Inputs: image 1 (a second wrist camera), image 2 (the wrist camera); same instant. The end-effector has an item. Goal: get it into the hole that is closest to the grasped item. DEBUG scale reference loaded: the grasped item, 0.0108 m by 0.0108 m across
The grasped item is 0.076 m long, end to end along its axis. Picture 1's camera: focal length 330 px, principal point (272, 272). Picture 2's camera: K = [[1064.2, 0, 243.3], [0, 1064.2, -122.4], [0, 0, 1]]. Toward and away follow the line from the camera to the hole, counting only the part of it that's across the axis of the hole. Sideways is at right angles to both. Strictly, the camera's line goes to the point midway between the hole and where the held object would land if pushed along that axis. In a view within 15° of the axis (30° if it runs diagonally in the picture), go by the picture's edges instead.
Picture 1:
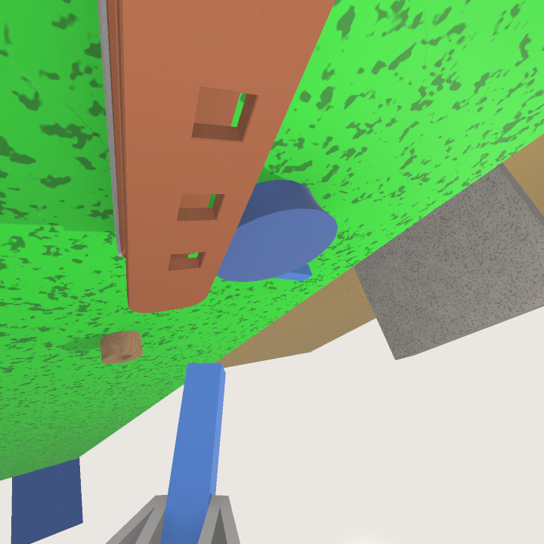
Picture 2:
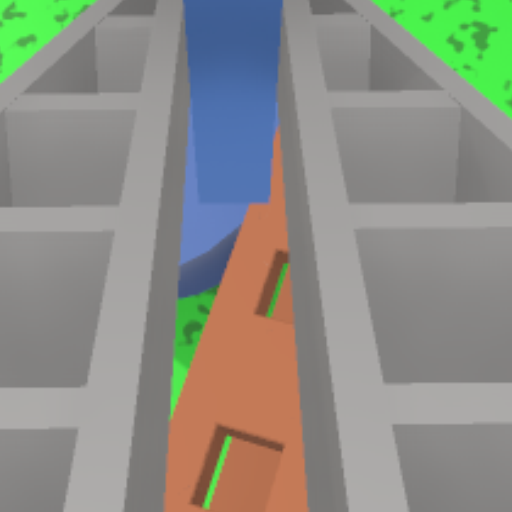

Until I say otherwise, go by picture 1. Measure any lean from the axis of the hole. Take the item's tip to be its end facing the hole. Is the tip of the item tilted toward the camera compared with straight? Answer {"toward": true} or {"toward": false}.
{"toward": false}
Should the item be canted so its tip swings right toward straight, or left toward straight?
Left
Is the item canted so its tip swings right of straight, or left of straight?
Right
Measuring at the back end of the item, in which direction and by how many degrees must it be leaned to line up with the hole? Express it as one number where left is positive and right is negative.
-18.2°
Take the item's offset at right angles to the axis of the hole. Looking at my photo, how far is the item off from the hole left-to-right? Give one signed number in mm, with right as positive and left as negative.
-0.6 mm
